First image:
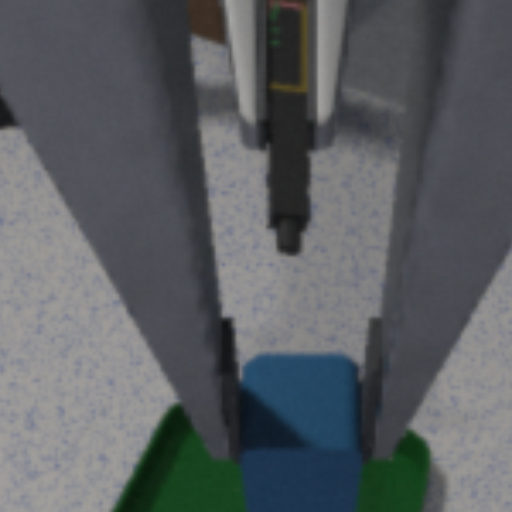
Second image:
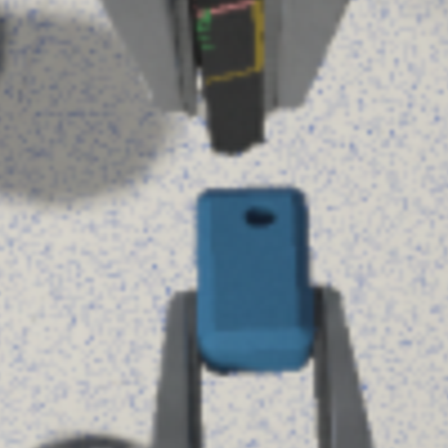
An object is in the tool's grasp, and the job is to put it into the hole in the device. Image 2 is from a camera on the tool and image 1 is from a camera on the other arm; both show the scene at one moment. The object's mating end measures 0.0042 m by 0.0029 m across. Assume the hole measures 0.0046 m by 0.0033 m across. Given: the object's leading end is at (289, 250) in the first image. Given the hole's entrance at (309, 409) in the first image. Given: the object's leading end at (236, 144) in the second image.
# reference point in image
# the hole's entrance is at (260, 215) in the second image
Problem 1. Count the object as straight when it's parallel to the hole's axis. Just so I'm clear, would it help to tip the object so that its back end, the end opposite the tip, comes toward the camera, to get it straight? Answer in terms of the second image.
No

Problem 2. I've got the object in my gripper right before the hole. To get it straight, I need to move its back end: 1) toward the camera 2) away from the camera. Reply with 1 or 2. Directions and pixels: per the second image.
2

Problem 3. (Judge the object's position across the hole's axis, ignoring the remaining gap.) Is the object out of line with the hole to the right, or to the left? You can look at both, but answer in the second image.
left

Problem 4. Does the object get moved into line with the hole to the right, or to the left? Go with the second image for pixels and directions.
right

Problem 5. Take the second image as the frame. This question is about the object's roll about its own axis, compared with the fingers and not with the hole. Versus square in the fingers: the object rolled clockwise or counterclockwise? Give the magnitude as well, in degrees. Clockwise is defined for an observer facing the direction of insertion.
Unclear from this view: somewhere between 19° clockwise and 19° counterclockwise. I'd look again from closer, or from another side.

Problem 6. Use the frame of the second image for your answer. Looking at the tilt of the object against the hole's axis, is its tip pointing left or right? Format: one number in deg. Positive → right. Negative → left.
1

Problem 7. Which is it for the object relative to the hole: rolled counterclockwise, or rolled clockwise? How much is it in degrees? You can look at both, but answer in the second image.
Can't tell exactly from this view: somewhere between 17° clockwise and 21° counterclockwise. A closer look or another angle would help.
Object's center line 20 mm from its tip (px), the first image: (288, 144)
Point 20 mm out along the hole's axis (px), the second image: (261, 161)
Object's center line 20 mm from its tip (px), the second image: (231, 86)
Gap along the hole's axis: 28.2 mm
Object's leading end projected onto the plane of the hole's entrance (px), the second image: (238, 223)
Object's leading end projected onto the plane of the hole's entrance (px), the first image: (288, 405)

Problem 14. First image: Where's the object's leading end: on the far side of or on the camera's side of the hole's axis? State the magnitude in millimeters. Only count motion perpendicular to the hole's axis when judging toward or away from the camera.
1.0 mm to the camera's side
